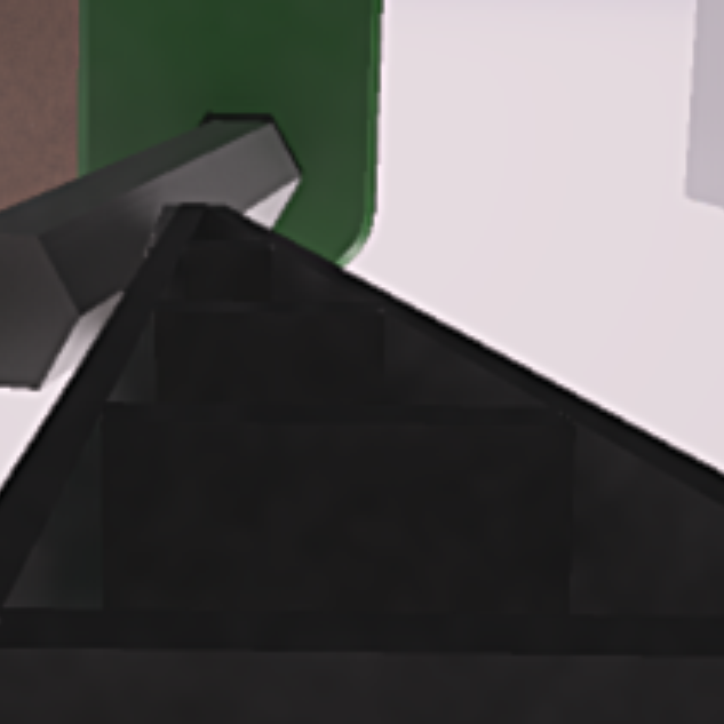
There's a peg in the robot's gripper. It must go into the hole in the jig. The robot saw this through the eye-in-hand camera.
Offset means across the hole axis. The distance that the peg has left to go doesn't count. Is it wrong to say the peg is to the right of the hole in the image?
No
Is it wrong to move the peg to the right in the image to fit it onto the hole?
Yes
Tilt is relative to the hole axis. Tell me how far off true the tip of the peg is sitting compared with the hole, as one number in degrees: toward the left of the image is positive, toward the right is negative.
-13°
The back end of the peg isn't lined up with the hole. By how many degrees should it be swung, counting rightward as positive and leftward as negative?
+13°
